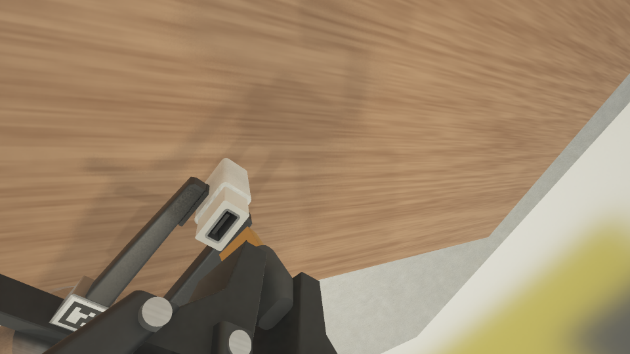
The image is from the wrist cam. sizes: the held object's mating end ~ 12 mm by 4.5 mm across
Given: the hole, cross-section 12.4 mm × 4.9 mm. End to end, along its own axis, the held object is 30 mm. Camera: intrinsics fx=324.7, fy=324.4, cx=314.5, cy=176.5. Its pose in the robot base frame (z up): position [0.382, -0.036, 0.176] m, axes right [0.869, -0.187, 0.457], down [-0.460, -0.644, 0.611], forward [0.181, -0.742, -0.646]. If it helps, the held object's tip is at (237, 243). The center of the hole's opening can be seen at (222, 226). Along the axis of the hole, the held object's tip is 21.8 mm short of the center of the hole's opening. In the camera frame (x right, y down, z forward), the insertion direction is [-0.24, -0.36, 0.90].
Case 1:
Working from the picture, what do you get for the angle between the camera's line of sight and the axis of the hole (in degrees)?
29°
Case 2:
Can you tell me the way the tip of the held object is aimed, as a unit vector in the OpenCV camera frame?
[-0.48, -0.37, 0.80]
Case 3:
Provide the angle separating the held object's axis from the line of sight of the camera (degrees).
37°
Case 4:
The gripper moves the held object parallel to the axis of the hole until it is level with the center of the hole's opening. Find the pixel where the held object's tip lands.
(236, 211)
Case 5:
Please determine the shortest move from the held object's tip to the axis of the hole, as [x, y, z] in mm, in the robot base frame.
[-7.1, -3.3, 0.5]
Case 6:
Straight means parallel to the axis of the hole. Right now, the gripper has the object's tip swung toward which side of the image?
Left
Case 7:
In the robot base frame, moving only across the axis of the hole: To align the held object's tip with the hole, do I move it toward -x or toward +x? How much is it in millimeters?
-x, 7.1 mm
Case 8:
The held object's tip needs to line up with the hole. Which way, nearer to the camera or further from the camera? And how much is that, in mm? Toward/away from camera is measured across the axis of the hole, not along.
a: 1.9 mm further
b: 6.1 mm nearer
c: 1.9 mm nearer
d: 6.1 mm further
d
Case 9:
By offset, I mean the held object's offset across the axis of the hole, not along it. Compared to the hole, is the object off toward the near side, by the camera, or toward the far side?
Toward the near side, 6.1 mm.
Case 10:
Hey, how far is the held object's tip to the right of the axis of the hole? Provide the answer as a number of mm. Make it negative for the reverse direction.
5.0
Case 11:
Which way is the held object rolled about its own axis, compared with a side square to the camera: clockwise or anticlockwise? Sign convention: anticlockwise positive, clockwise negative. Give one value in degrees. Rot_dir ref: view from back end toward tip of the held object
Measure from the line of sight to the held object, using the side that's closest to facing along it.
20
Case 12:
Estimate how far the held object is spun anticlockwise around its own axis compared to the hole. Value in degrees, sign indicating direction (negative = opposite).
-11
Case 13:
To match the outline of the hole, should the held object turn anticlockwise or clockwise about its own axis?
anticlockwise
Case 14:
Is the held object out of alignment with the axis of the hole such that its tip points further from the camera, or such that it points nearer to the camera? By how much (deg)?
nearer, 2°
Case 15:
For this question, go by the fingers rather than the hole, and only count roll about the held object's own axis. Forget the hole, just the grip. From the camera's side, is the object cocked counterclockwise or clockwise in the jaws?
clockwise
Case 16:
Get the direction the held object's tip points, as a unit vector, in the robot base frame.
[-0.10, -0.26, -0.96]
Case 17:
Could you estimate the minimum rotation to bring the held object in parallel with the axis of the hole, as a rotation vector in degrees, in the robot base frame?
[-8, -12, 4]
